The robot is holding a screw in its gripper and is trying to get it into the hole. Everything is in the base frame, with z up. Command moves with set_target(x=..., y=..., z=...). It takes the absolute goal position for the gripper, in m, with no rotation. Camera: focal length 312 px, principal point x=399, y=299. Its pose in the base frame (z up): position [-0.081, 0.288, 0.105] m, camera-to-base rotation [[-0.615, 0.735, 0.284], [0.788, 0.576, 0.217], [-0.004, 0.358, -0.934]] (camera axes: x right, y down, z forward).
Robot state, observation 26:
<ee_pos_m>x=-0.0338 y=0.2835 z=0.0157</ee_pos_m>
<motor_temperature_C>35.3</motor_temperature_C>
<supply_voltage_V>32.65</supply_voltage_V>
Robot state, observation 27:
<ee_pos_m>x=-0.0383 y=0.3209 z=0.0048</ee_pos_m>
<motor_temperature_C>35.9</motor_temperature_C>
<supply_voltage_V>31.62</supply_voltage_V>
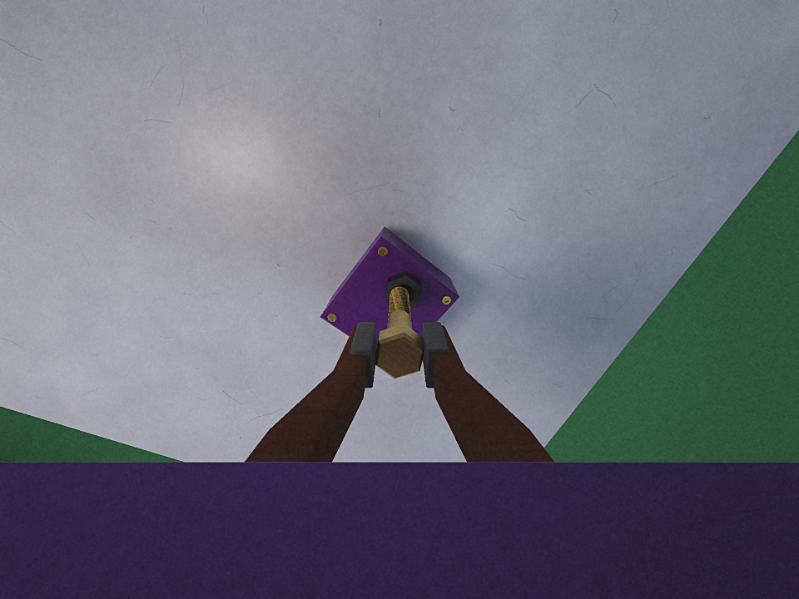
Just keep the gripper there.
set_target(x=-0.0383, y=0.3209, z=0.0048)
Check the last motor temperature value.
35.9 C
